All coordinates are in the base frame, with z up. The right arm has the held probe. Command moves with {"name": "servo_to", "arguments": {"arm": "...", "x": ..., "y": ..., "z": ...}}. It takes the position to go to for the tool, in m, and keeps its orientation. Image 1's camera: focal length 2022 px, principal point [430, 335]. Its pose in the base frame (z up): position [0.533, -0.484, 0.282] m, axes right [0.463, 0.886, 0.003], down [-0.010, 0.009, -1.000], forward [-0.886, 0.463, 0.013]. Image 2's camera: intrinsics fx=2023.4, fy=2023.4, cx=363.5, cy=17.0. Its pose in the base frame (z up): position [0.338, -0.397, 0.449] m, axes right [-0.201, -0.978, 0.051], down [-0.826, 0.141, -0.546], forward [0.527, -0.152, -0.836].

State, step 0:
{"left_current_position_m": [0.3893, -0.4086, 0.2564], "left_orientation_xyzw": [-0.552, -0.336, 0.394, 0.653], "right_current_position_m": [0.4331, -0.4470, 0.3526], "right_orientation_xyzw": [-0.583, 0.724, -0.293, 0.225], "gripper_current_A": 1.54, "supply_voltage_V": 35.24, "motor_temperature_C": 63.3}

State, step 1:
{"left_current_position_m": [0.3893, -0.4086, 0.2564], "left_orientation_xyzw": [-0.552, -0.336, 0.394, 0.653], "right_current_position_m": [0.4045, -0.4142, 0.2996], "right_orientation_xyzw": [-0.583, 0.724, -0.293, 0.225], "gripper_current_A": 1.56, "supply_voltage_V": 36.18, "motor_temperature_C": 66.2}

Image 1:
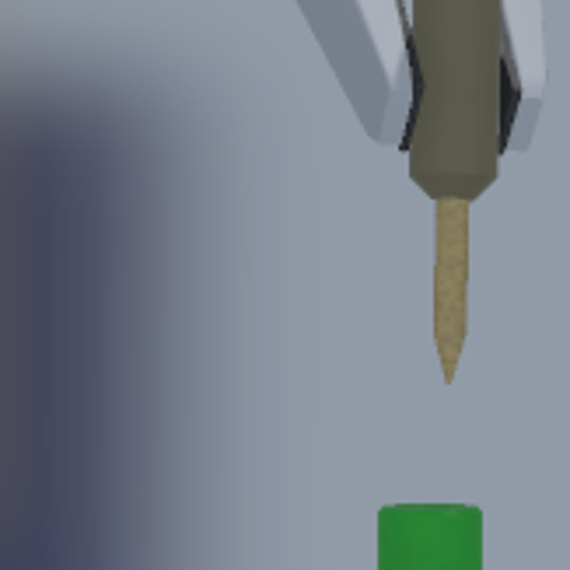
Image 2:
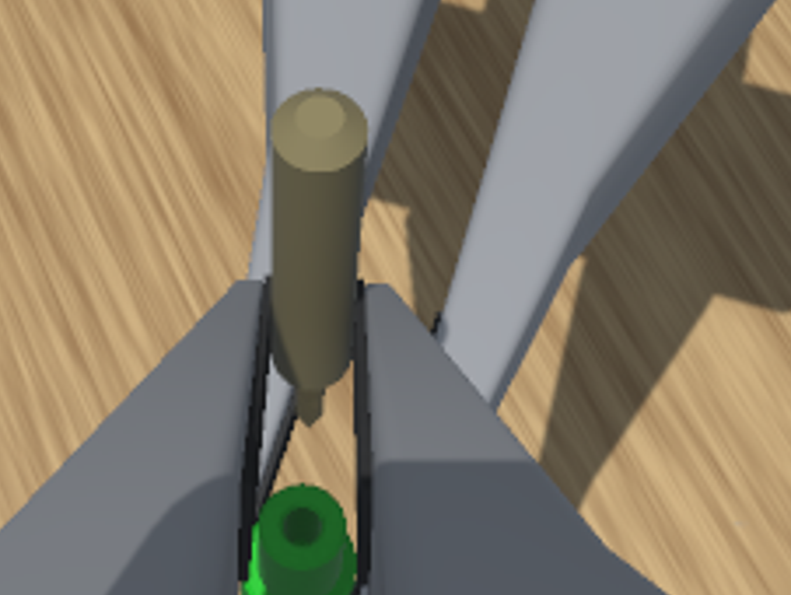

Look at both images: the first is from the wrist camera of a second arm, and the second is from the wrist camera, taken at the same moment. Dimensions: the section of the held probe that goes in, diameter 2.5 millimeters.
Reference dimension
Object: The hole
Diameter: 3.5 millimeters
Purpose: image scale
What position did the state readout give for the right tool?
[0.4045, -0.4142, 0.2996]
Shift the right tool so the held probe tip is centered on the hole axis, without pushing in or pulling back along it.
{"name": "servo_to", "arguments": {"arm": "right", "x": 0.3990, "y": -0.4129, "z": 0.2996}}
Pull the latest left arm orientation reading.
[-0.552, -0.336, 0.394, 0.653]
